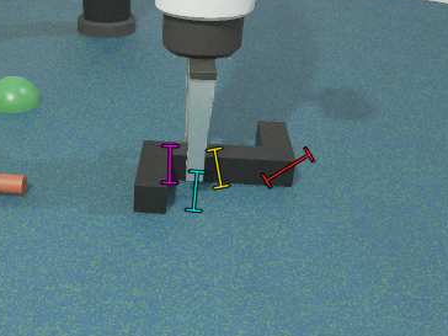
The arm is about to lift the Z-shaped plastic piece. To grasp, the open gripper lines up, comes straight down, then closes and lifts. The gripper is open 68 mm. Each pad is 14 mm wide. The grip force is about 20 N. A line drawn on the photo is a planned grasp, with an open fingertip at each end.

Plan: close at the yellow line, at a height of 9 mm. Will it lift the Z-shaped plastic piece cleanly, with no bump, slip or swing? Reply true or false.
true
